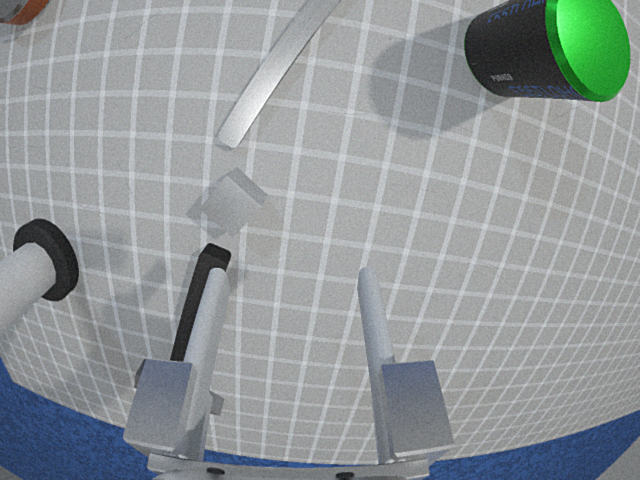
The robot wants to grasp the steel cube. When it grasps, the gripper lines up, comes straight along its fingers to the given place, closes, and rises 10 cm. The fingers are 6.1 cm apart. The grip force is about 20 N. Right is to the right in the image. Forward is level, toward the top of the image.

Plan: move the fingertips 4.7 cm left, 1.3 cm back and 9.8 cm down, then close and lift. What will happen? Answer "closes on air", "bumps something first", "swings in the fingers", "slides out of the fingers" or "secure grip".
slides out of the fingers

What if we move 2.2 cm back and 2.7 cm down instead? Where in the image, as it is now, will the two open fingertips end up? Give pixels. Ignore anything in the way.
[244, 290] and [349, 289]

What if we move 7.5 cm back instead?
[247, 386] and [349, 386]
